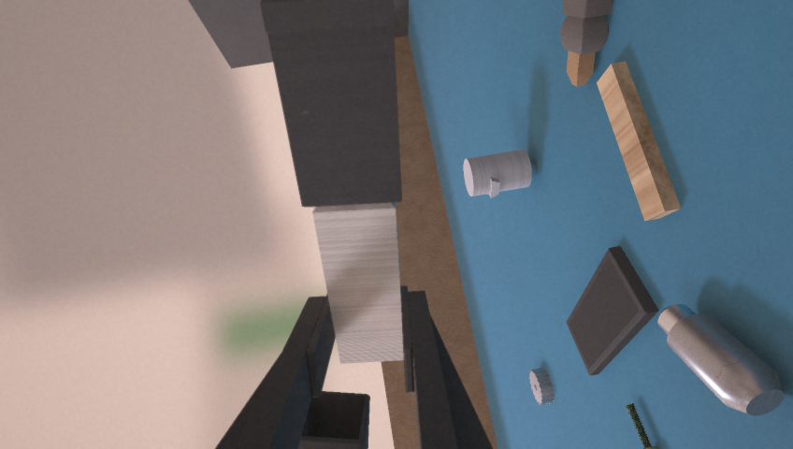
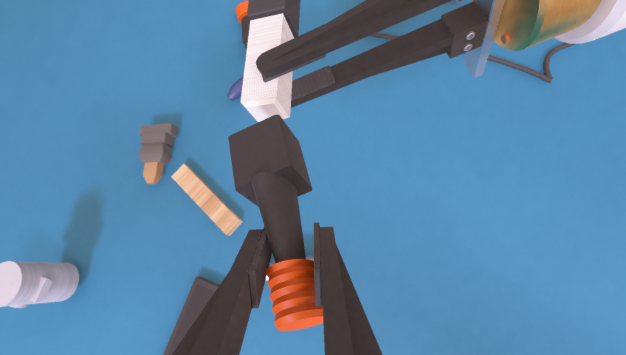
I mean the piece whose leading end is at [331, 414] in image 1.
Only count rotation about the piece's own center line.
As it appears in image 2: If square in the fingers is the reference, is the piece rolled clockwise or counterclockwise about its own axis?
Counterclockwise
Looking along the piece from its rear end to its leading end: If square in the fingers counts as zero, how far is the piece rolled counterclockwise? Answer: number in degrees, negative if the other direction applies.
19
